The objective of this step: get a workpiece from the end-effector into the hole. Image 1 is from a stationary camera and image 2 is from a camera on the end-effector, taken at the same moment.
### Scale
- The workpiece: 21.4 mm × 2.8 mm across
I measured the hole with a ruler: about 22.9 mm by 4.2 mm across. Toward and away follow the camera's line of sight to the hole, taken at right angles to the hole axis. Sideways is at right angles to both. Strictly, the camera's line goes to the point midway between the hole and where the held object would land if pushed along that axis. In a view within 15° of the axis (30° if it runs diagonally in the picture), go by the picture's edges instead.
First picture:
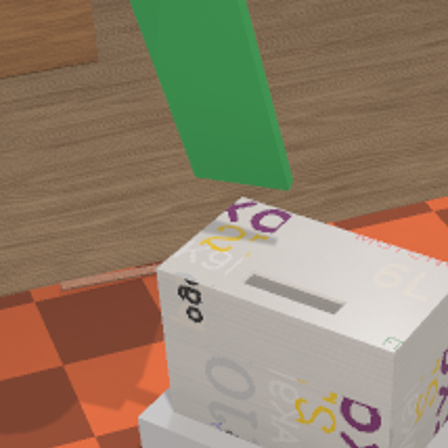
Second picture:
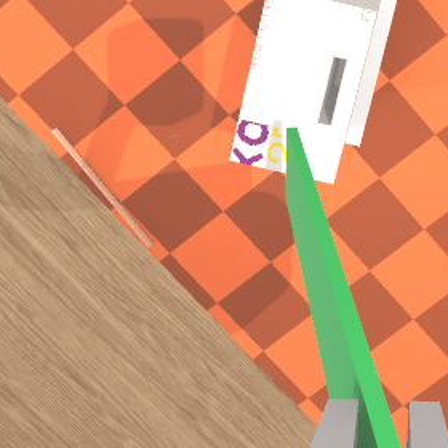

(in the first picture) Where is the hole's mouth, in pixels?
(292, 292)
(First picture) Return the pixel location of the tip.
(244, 179)
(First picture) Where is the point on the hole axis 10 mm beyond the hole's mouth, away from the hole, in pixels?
(291, 251)
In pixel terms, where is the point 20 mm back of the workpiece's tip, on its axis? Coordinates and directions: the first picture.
(221, 108)
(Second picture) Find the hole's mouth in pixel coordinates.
(331, 92)
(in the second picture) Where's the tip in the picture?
(290, 161)
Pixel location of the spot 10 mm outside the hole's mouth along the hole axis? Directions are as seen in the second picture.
(326, 104)
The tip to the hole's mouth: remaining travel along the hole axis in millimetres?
19.3 mm
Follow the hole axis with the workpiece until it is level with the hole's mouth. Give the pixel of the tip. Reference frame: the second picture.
(305, 131)
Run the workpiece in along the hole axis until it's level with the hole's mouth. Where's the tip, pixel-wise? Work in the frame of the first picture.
(248, 260)
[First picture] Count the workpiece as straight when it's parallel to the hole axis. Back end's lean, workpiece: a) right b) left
b
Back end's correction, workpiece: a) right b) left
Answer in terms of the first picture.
a
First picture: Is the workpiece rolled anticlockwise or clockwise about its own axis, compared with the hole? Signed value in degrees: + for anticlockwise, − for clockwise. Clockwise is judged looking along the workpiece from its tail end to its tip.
+11
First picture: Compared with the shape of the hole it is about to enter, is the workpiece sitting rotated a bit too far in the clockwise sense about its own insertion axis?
No
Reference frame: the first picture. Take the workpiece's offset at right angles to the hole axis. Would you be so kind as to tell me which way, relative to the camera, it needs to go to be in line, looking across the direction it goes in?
Toward the camera
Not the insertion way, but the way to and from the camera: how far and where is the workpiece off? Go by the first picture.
12.7 mm too far from the camera
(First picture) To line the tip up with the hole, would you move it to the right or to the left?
right
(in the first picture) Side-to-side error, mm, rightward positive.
-9.5 mm
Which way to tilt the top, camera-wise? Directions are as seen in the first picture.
Away from the camera.
